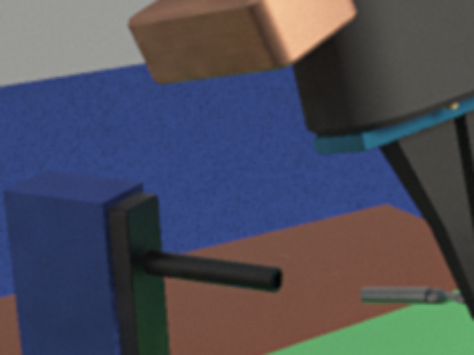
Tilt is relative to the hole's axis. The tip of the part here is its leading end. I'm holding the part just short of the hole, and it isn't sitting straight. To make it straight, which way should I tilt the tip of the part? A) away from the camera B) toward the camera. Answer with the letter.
B

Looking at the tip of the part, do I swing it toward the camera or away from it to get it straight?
Toward

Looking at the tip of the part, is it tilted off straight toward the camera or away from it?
Away

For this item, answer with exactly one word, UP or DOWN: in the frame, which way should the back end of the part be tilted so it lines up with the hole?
DOWN

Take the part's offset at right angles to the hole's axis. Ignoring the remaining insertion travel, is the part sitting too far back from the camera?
Yes.

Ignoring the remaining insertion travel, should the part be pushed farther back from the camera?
No.
